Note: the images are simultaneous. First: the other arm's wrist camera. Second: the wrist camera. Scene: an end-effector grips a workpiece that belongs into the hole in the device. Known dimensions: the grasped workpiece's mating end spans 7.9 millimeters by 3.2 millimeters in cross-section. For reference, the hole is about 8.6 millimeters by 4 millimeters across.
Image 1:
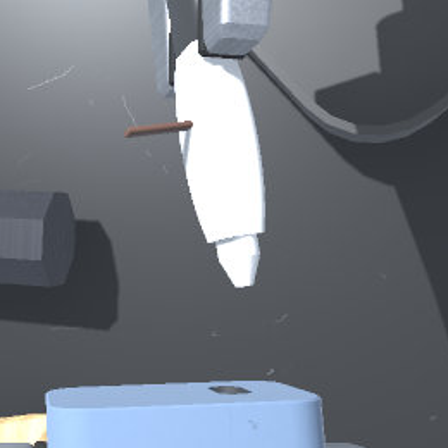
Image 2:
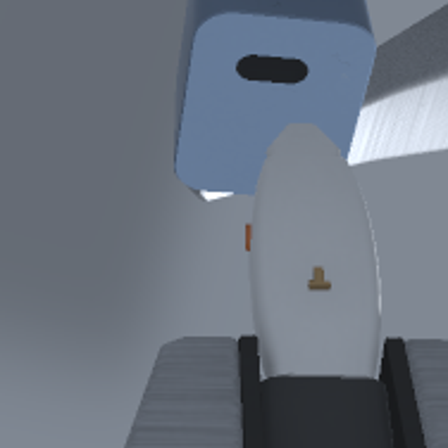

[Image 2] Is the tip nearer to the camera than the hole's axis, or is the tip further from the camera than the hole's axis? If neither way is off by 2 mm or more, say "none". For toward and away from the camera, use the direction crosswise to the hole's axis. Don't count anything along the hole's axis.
none
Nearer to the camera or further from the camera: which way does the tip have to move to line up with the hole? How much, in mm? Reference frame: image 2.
1.6 mm further
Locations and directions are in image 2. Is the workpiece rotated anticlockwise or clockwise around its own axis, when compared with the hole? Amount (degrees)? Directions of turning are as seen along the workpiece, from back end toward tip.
6° anticlockwise
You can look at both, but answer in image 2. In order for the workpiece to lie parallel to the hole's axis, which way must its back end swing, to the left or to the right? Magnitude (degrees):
1° right
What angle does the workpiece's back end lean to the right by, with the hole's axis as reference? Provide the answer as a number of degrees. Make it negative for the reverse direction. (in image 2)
-1
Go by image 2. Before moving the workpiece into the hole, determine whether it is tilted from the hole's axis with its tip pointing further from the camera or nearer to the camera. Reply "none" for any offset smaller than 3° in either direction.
Nearer
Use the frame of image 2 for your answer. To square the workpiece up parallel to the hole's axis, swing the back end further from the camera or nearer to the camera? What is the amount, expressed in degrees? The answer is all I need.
6° nearer
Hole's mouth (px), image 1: [229, 390]
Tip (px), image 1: [244, 286]
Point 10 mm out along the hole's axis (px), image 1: [223, 303]
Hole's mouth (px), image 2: [272, 69]
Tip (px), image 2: [301, 127]
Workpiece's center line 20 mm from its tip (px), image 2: [314, 292]
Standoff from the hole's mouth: 12.0 mm
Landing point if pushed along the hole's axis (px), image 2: [293, 57]
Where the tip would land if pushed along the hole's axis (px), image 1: [252, 391]
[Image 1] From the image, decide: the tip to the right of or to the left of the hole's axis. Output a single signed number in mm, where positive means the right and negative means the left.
2.6
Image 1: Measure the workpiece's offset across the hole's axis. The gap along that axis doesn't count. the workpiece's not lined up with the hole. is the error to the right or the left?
to the right
